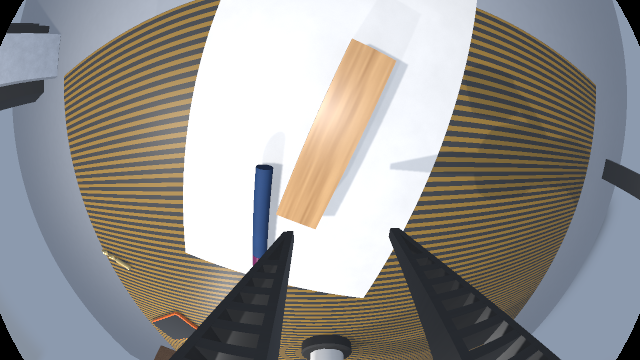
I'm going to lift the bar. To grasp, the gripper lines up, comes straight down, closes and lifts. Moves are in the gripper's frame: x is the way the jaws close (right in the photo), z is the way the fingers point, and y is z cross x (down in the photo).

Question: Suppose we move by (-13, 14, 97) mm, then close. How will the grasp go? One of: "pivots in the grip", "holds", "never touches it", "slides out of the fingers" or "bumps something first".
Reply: bumps something first
